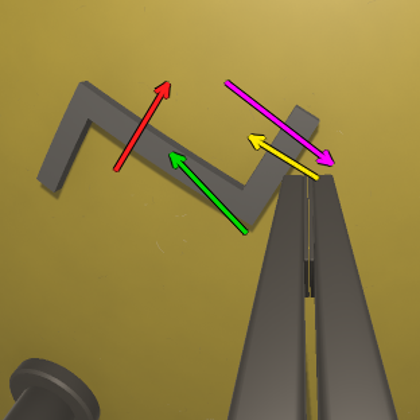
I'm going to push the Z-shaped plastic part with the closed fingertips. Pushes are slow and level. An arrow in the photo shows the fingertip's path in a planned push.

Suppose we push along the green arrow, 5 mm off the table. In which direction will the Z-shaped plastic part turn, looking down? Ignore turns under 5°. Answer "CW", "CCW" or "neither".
CCW
